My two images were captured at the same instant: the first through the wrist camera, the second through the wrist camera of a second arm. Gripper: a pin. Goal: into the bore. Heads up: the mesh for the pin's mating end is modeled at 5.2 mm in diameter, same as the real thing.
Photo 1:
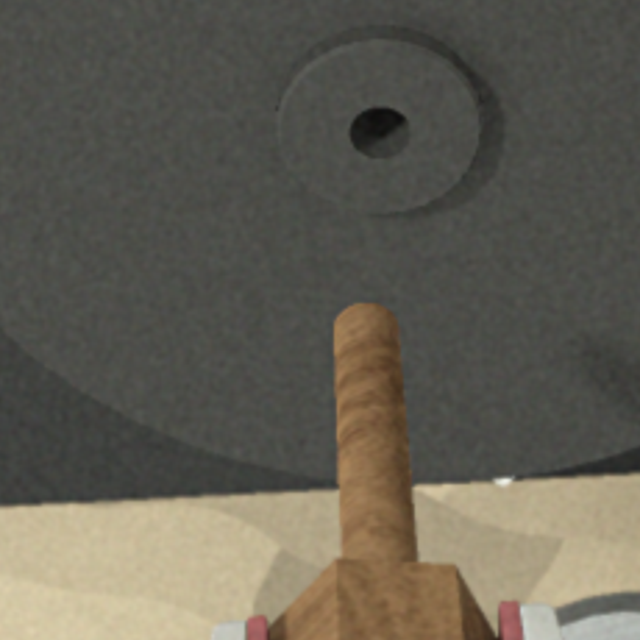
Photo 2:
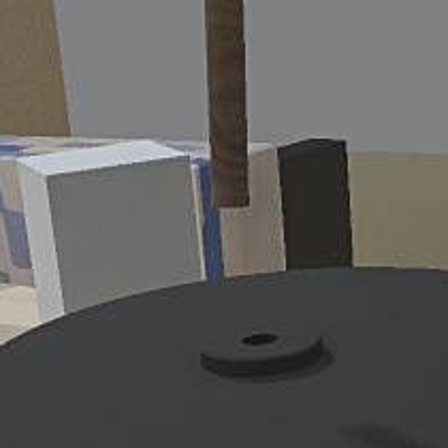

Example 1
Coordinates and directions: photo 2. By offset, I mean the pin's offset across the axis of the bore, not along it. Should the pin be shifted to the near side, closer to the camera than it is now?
No

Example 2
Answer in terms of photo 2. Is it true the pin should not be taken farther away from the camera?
No

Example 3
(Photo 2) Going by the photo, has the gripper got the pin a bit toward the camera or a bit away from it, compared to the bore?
A bit toward the camera, 4.1 mm.

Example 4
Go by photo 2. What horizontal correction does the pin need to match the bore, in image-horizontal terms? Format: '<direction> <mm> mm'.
right 2.6 mm

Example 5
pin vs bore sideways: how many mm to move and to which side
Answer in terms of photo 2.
2.6 mm, right

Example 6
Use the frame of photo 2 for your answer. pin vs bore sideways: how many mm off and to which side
2.6 mm, left

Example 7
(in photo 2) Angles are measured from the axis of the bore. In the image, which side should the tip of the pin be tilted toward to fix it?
Right

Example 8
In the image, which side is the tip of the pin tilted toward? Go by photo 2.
Left

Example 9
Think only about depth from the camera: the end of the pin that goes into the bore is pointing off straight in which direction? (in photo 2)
Toward the camera
